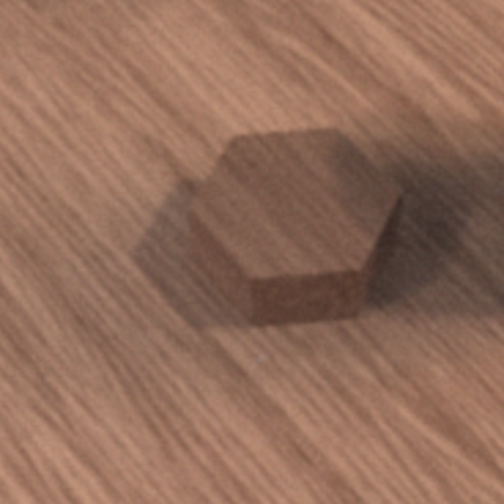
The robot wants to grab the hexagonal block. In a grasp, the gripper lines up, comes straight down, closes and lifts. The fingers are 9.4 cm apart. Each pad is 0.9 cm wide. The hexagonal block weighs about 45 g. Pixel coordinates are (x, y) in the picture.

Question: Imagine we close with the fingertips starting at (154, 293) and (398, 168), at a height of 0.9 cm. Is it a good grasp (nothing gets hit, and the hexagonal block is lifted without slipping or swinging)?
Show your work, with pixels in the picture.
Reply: Way in: clear.
The fingers overlap it by 1.6 cm from their tips.
Width at the pads: 5.8 cm
Once gripped, the pads press on it head-on.
Weight: about 45 g
Center of mass: (295, 225), 0.4 cm horizontally from the middle of where it's gripped
The pads can hold that.
Answer: Yes
